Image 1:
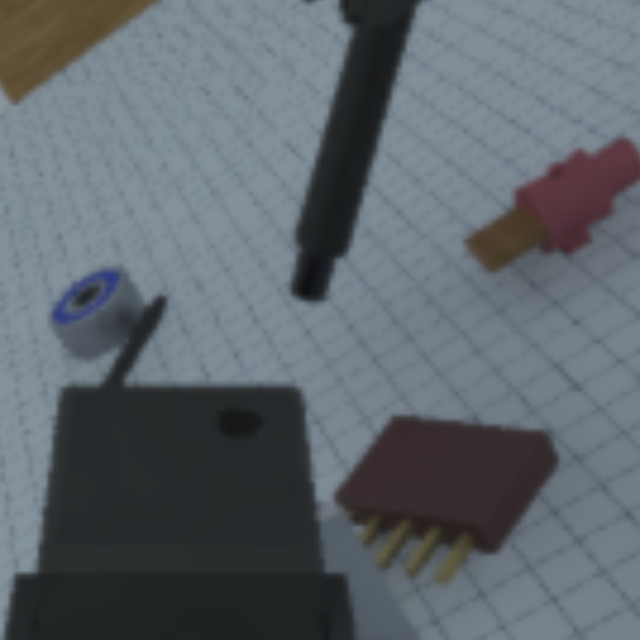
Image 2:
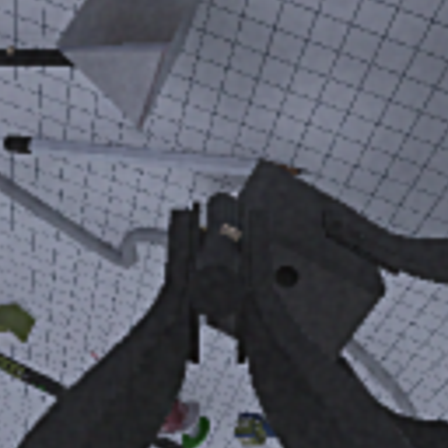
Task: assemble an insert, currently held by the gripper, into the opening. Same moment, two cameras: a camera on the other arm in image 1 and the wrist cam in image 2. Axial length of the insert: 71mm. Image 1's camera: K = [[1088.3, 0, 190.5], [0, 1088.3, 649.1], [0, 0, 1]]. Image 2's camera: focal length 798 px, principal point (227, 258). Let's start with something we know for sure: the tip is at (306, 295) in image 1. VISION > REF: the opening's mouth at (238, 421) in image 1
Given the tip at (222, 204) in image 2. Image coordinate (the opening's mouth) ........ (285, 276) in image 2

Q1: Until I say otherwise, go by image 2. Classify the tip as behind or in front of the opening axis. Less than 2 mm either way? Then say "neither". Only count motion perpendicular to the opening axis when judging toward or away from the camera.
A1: in front
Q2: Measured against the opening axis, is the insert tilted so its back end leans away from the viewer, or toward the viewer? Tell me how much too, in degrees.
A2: 13° toward
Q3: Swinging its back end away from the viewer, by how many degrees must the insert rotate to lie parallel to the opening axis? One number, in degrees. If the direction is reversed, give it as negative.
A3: 13
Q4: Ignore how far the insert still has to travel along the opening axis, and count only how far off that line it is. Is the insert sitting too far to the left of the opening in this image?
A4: Yes
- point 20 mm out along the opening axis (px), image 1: (247, 250)
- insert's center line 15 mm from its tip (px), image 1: (342, 168)
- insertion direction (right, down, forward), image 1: [-0.01, 0.67, 0.74]
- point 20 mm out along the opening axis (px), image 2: (292, 321)
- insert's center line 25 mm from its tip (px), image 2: (220, 225)
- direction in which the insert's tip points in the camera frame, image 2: [0.00, -0.21, 0.98]
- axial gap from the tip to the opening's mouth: 3.1 mm
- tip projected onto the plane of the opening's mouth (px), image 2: (222, 199)
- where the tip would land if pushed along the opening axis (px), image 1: (304, 318)
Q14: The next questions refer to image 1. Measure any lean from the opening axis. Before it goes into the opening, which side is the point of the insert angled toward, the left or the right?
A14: It's angled toward the left.
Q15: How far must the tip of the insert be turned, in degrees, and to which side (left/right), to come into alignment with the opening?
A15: 10 degrees, right
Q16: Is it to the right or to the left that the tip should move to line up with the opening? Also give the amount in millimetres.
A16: 6.7 mm left
